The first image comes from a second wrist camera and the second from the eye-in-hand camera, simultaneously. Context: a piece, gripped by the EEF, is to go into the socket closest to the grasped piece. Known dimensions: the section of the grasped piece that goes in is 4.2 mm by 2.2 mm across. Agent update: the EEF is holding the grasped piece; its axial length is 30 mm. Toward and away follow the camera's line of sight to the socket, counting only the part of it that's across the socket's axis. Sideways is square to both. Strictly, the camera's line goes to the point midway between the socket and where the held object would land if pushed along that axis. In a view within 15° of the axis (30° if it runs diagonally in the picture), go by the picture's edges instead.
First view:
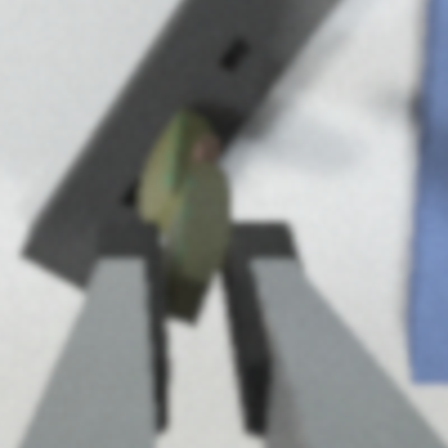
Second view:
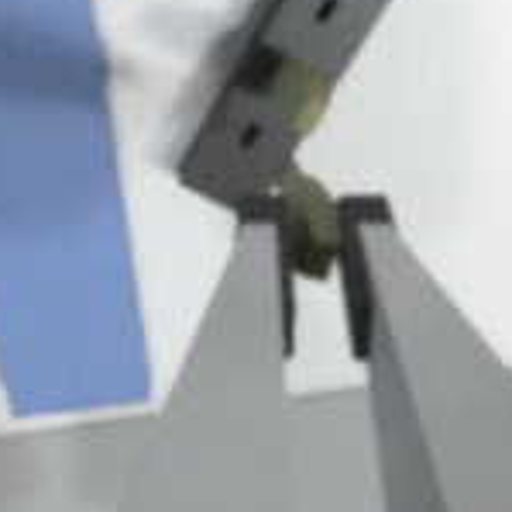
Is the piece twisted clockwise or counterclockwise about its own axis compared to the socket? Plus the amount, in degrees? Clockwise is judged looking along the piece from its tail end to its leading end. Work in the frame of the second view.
Unclear from this view: somewhere between 2° clockwise and 31° counterclockwise. I'd look again from closer, or from another side.

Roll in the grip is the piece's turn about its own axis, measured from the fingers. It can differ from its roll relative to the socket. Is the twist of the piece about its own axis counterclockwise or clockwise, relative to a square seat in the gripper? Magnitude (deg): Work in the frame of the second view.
Hard to tell from this view: somewhere between 40° clockwise and 7° clockwise. A closer look or another angle would help.

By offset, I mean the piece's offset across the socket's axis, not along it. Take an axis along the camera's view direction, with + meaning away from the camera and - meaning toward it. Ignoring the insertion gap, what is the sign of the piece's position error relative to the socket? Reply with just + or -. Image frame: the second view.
-

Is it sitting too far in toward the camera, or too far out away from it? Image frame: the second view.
Too far in toward the camera
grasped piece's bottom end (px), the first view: (205, 152)
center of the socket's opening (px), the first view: (235, 55)
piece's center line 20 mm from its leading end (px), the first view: (195, 244)
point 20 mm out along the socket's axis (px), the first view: (230, 125)
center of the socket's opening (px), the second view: (250, 135)
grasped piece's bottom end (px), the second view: (284, 168)
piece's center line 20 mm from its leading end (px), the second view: (307, 226)
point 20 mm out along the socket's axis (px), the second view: (265, 179)
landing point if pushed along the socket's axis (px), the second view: (265, 121)
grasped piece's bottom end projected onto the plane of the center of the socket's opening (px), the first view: (213, 72)
